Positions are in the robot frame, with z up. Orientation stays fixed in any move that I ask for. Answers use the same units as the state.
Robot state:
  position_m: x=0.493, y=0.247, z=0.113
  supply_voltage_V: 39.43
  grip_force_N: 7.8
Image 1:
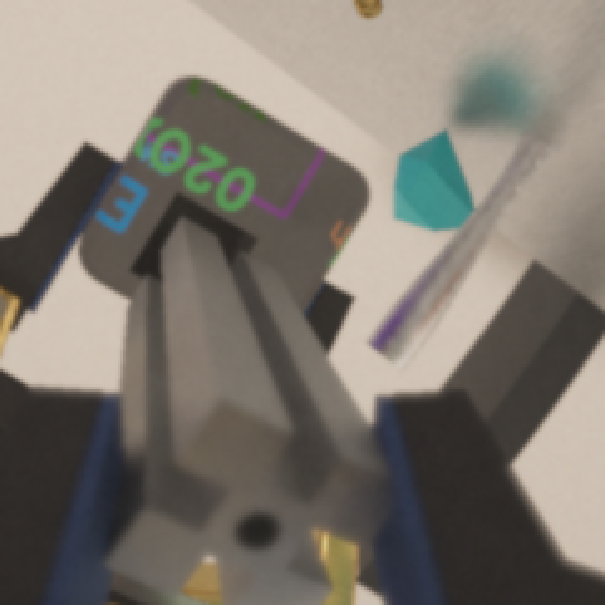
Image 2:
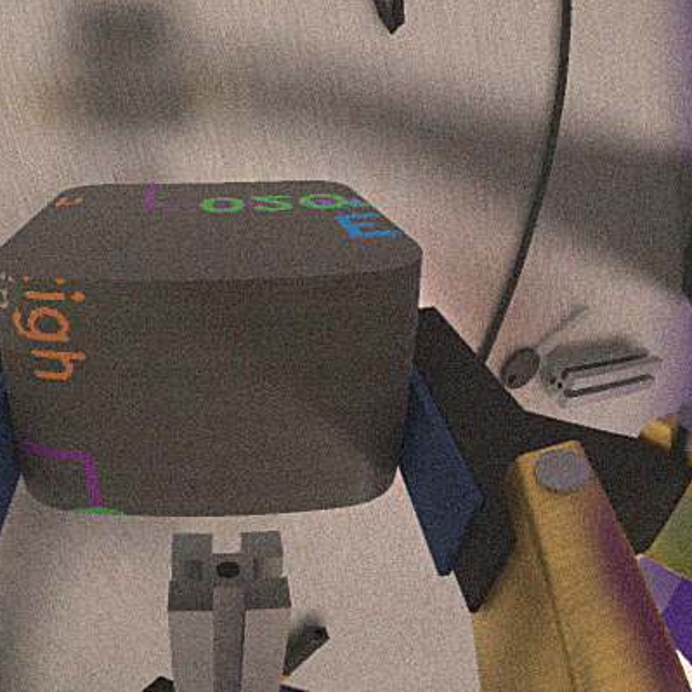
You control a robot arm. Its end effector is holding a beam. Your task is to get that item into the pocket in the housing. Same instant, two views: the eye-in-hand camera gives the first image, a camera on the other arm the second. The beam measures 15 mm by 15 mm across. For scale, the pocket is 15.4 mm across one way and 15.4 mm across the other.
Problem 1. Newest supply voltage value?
39.43 V
